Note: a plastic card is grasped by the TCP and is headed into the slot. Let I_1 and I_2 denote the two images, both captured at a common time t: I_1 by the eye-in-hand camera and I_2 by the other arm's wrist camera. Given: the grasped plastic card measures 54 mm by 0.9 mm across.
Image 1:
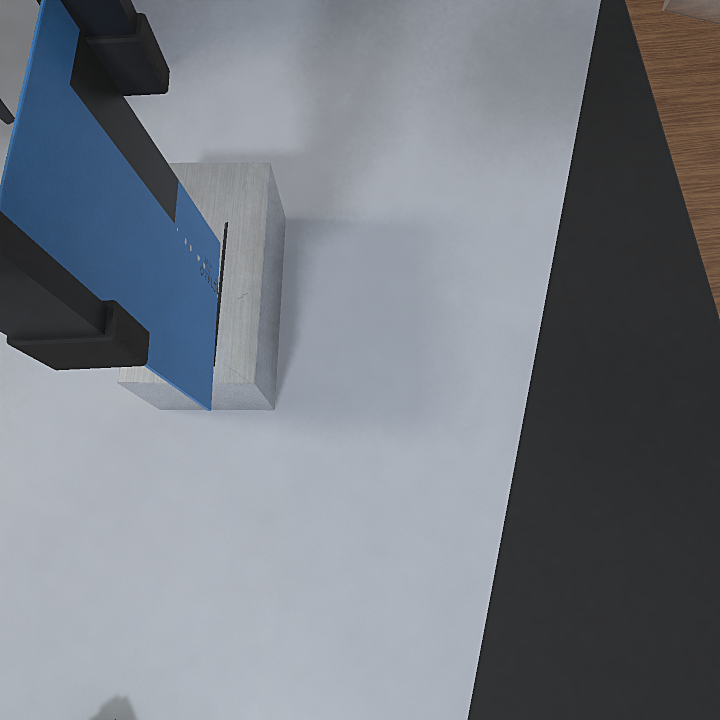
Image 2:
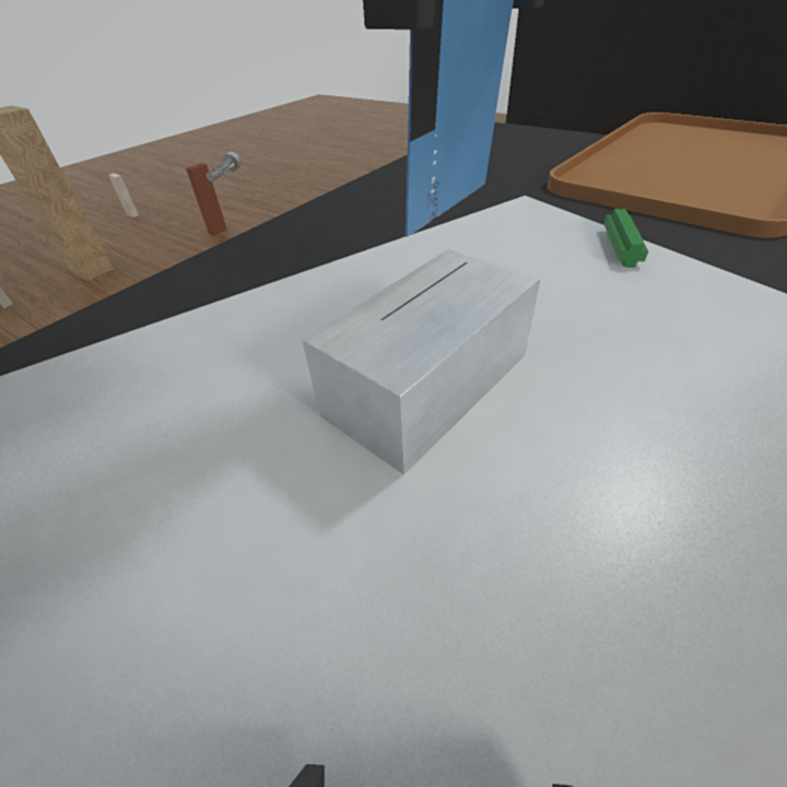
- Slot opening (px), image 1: (220, 291)
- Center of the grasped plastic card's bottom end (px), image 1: (214, 322)
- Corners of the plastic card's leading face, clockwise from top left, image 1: (217, 247), (220, 247), (211, 406), (208, 406)
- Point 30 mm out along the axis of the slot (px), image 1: (194, 249)
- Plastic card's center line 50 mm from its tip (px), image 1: (131, 229)
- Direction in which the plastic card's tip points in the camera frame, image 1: [0.12, 0.35, 0.93]
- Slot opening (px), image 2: (427, 288)
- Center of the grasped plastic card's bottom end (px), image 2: (448, 208)
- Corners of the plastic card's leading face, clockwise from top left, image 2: (407, 235), (481, 184), (483, 185), (409, 236)
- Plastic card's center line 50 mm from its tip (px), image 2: (463, 49)
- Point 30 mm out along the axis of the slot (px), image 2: (428, 212)
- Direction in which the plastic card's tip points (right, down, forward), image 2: [0.00, 0.65, 0.76]
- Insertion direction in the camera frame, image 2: [0.04, 0.72, 0.69]
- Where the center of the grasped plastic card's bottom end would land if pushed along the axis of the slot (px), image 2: (446, 263)
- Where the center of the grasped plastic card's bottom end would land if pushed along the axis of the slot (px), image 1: (233, 348)

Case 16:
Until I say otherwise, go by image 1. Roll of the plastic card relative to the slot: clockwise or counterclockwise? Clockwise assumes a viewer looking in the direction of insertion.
Counterclockwise

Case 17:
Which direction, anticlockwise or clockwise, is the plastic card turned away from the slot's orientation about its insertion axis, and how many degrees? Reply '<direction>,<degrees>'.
anticlockwise,3.0

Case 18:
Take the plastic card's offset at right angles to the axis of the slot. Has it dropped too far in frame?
Yes

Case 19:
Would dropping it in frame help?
No

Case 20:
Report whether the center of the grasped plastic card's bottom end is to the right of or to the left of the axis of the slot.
Right

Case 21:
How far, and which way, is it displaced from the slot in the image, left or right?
6.1 mm right

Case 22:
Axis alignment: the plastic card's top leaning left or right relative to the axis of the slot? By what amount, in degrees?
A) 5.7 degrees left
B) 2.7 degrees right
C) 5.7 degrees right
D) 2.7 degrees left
A

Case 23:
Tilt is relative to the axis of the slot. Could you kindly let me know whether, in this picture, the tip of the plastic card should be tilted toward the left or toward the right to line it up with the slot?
The tip should be tilted toward the left.

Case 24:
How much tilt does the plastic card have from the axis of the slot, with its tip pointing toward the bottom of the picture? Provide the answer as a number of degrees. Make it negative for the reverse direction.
2.6

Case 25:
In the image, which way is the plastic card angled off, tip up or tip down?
Tip down
